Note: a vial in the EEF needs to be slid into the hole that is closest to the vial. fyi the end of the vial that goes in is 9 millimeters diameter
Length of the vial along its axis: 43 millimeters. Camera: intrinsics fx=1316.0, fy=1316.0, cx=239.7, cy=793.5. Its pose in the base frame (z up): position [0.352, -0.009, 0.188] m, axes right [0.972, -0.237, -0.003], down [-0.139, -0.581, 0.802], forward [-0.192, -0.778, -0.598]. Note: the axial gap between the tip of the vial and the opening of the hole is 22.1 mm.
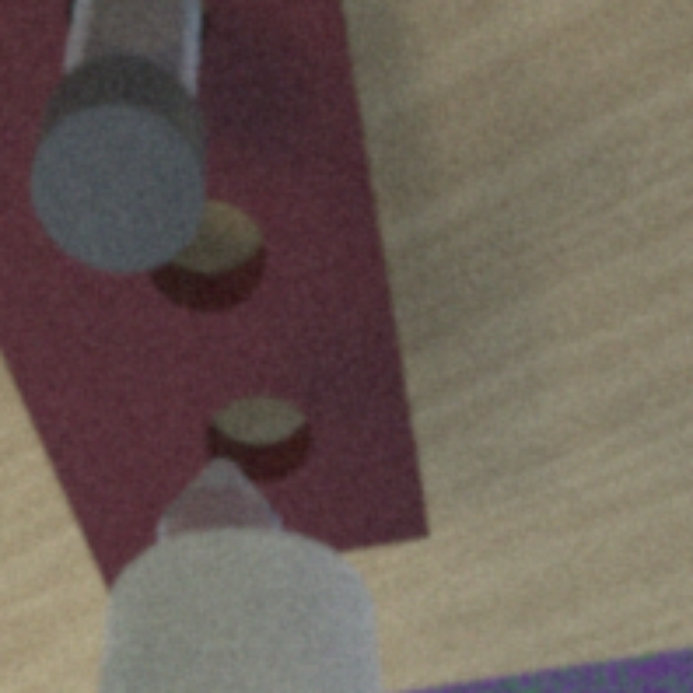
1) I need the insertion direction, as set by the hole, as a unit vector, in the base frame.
[0.00, 0.00, -1.00]

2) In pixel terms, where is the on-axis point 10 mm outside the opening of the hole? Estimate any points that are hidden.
(204, 328)

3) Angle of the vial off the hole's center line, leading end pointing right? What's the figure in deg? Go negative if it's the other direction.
0

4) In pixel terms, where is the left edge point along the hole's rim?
(145, 256)

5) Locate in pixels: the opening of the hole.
(206, 259)

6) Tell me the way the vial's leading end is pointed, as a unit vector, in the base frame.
[-0.02, -0.07, -1.00]

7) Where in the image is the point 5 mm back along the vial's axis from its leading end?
(220, 510)

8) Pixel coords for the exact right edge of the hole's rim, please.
(266, 261)

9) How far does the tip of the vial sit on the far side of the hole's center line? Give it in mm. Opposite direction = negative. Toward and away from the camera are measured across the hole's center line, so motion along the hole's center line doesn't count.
+4.3

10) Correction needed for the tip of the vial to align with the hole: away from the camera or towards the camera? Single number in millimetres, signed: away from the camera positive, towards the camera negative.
-4.3

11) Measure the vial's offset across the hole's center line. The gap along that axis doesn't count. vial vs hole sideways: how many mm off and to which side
1.7 mm, right

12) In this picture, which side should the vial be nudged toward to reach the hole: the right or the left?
It should be nudged toward the left.

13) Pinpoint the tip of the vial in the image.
(221, 470)
